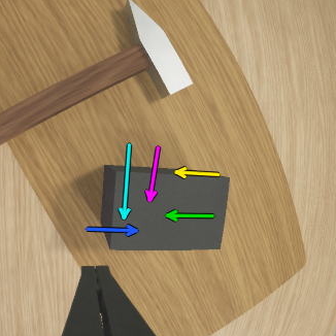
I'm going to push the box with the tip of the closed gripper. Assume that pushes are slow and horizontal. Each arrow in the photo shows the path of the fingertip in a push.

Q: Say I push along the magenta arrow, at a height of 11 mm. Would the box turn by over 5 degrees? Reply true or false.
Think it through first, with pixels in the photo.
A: The push goes from (158, 147) to (149, 200).
In the photo, it goes mostly down.
The center of mass is at (158, 203). Projected to the push's height, it's at (149, 197).
The push's line passes through the center of mass.
Pushing down, through the center of mass, slides it with almost no turn.
Answer: false
